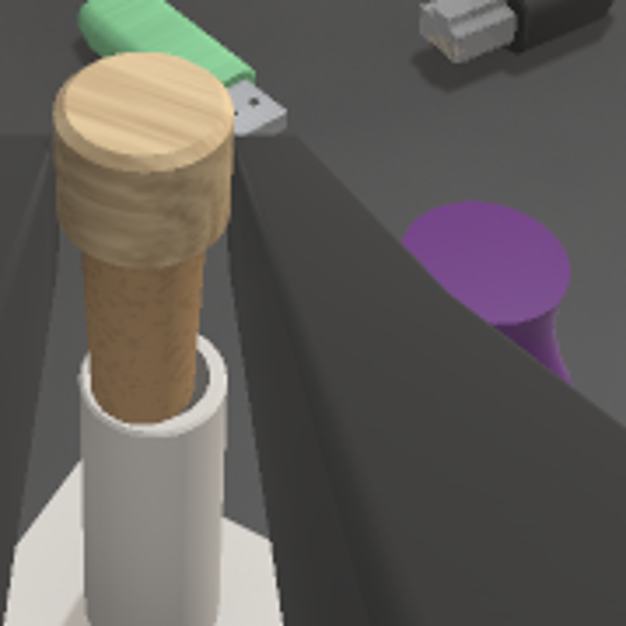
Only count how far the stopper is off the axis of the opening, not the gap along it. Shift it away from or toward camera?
Away

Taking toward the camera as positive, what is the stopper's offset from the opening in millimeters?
8.8 mm

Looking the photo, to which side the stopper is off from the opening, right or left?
Left

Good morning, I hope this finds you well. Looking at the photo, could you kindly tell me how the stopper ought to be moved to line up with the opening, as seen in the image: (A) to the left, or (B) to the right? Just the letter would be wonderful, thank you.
B
